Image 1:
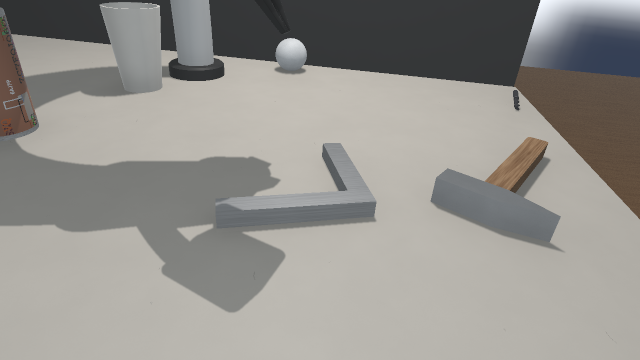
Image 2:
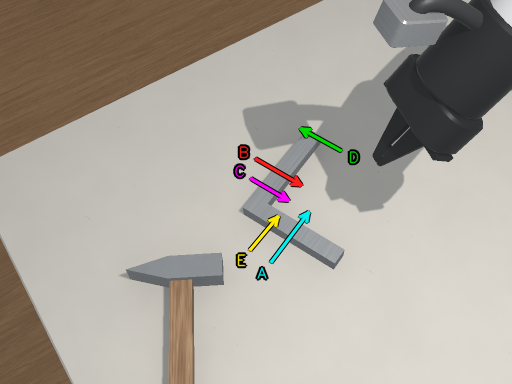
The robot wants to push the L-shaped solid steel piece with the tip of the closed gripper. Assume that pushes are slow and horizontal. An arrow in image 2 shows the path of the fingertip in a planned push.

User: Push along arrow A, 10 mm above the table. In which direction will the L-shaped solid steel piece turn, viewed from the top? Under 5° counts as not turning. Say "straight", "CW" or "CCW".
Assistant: CCW
